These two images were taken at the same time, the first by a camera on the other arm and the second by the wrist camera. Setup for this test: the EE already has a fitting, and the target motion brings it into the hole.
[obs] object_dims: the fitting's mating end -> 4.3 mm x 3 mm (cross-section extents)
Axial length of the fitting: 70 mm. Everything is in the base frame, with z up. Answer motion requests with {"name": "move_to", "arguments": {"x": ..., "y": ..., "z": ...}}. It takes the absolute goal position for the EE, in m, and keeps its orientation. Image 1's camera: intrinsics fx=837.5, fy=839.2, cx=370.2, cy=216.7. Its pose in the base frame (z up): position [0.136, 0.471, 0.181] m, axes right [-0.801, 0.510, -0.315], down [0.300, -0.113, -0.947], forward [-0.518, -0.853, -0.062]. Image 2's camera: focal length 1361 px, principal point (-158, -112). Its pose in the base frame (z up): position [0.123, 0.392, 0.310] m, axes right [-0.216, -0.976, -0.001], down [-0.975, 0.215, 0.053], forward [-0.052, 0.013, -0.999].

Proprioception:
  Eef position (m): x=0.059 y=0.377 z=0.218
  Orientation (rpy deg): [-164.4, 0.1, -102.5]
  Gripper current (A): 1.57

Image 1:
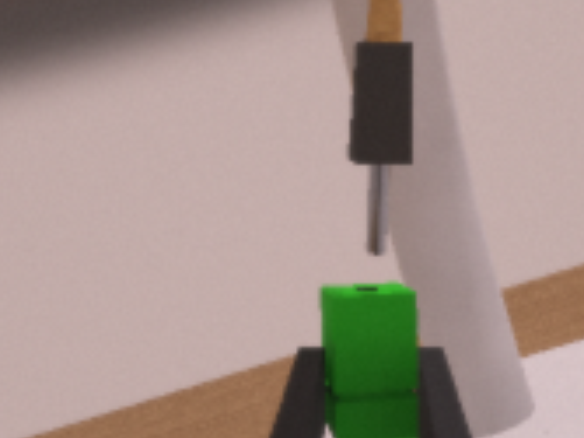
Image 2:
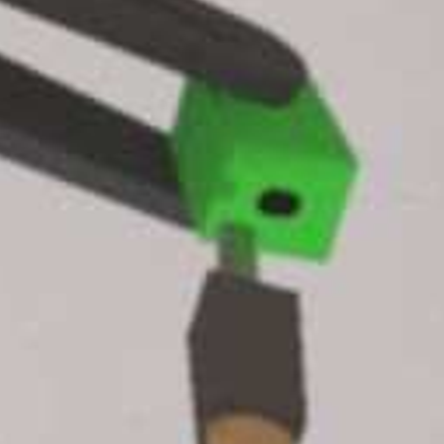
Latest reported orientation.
[-164.4, 0.1, -102.5]
